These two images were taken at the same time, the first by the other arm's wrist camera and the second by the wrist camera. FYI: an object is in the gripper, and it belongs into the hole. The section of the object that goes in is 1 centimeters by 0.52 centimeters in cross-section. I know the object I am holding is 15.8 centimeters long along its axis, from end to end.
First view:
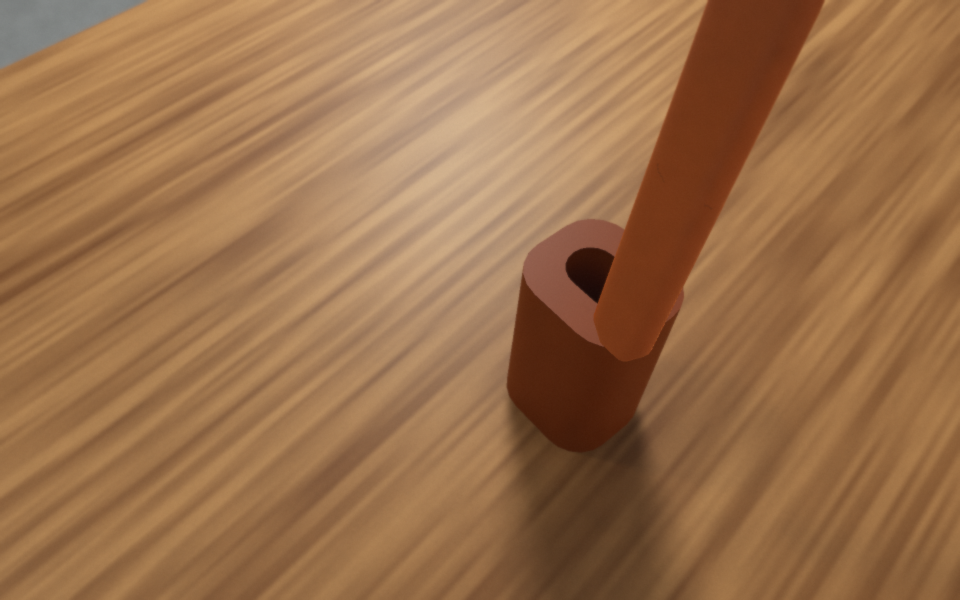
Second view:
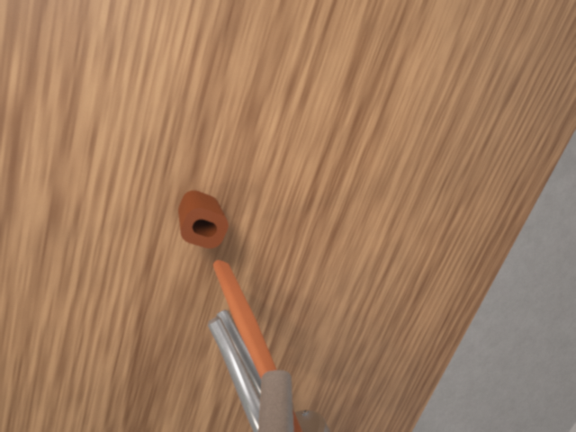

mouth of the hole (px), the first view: (603, 277)
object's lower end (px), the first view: (616, 345)
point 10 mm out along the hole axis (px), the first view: (613, 240)
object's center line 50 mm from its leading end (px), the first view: (735, 67)
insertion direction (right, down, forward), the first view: [-0.05, 0.59, 0.81]
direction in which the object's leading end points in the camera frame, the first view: [-0.09, 0.59, 0.80]
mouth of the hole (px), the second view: (204, 228)
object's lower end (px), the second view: (220, 263)
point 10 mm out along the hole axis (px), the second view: (206, 234)
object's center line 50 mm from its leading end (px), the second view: (241, 310)
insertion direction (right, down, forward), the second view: [-0.34, -0.34, 0.88]
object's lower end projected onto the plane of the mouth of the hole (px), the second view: (217, 255)
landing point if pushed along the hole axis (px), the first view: (604, 378)

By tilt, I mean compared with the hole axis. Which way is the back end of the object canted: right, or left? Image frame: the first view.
It's canted right.

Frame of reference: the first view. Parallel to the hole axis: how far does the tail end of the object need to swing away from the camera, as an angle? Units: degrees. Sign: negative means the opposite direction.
-1

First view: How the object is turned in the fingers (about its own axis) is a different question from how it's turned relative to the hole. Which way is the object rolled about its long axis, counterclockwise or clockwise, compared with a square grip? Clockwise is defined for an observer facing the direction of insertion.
clockwise

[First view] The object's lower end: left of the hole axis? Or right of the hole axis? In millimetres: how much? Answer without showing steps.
right, 5.2 mm

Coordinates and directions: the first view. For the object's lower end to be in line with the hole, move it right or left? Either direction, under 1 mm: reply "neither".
left

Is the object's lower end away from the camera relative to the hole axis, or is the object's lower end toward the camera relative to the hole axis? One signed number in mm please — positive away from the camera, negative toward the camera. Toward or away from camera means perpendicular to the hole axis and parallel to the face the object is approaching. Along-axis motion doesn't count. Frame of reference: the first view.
-19.9

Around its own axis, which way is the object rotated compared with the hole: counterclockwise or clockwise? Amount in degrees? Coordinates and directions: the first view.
0°

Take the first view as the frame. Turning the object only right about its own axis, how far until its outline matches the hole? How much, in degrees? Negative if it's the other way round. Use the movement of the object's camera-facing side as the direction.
0
